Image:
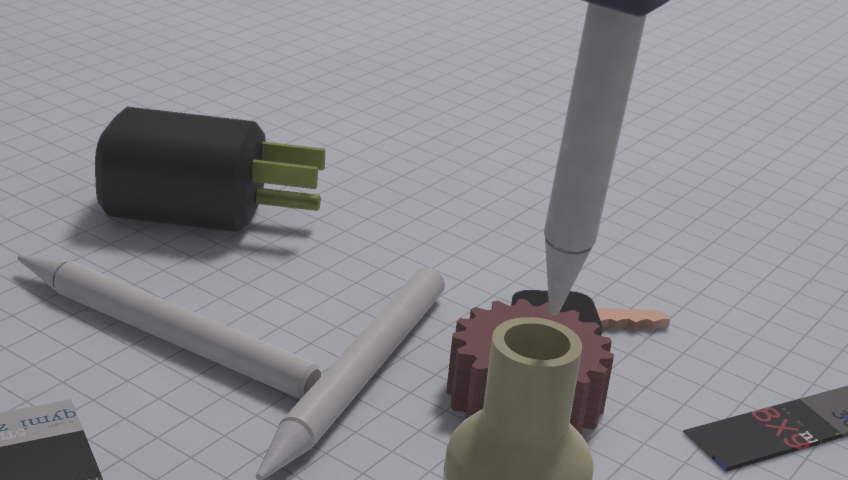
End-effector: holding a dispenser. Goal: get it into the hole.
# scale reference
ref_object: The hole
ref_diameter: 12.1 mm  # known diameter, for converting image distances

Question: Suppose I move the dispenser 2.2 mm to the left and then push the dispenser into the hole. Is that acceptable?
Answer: No. Tilt the dispenser's upper end 2° to the left and 6° away from the viewer, pivoting on its tip. Then make that move, and guide it straight in.
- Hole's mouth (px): (537, 341)
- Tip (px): (553, 312)
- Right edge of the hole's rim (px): (570, 346)
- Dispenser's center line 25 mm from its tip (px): (578, 195)
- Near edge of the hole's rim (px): (534, 359)
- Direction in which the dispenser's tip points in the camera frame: [-0.11, 0.81, 0.57]
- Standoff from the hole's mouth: 7.2 mm
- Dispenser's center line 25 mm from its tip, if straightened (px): (573, 186)
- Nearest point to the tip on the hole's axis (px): (542, 307)
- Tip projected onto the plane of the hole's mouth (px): (548, 346)
